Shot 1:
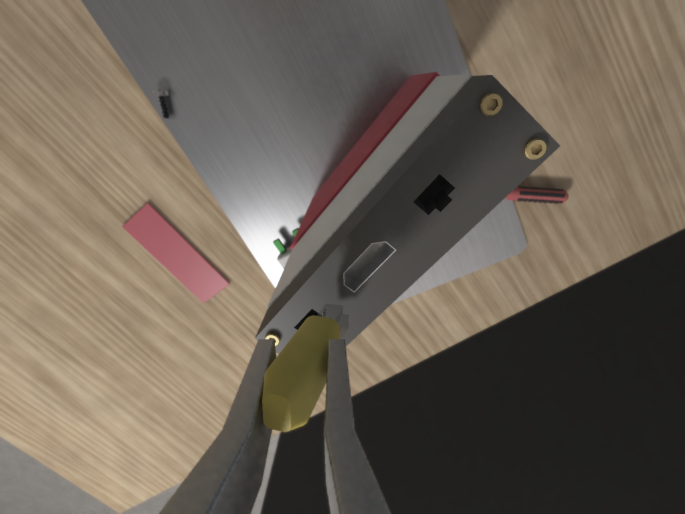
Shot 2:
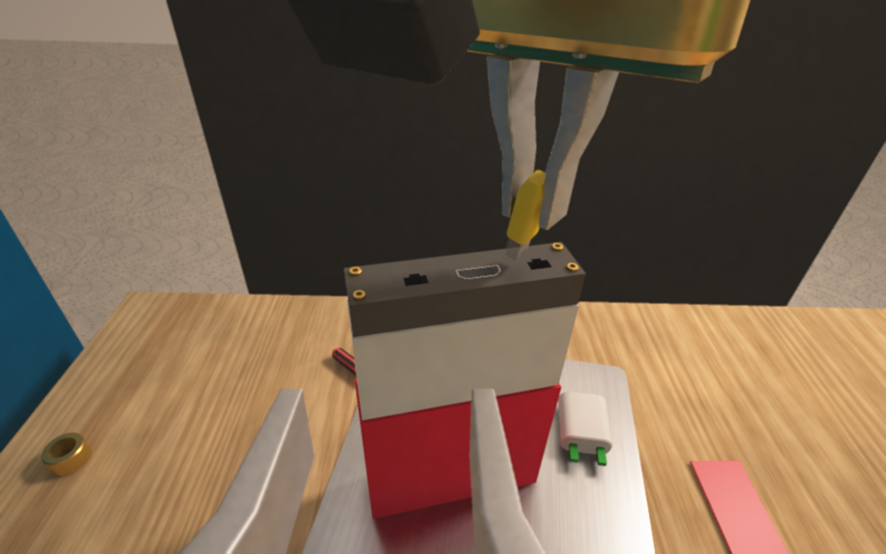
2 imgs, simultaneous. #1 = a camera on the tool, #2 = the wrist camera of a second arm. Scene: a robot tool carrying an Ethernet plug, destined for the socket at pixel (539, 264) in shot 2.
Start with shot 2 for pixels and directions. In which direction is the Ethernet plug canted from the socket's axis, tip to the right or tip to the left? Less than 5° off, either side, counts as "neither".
Left
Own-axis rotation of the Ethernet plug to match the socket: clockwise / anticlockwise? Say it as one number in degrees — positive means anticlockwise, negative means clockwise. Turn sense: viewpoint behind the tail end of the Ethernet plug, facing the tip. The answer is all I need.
-39
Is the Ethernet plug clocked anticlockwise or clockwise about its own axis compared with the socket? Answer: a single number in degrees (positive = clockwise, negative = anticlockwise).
-39
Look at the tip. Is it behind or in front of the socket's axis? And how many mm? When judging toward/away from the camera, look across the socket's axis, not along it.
3.4 mm in front
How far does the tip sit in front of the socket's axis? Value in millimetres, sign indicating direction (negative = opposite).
+3.4
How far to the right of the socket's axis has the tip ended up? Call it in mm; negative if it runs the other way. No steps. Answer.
-13.1
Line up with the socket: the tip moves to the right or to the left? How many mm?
13.1 mm right
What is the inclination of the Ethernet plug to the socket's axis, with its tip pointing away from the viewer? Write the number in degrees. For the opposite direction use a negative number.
+13
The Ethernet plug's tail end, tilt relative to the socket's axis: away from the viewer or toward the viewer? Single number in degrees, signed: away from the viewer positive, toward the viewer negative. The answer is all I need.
-13
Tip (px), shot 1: (334, 318)
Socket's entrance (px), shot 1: (309, 323)
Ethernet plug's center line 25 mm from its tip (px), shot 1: (312, 354)
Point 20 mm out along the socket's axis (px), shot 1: (302, 357)
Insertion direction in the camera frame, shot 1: [0.06, -0.43, 0.90]
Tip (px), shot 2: (516, 252)
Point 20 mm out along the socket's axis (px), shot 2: (544, 233)
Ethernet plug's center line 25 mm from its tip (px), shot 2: (526, 218)
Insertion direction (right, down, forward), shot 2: [-0.02, 0.79, 0.61]
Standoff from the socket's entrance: 8.3 mm
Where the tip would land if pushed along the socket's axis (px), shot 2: (514, 264)
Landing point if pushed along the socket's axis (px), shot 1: (336, 306)
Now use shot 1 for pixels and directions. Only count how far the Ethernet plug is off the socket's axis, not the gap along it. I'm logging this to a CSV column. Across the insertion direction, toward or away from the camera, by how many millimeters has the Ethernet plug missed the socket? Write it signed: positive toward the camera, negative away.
10.2
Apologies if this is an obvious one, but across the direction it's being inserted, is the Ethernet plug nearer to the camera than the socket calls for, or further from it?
nearer
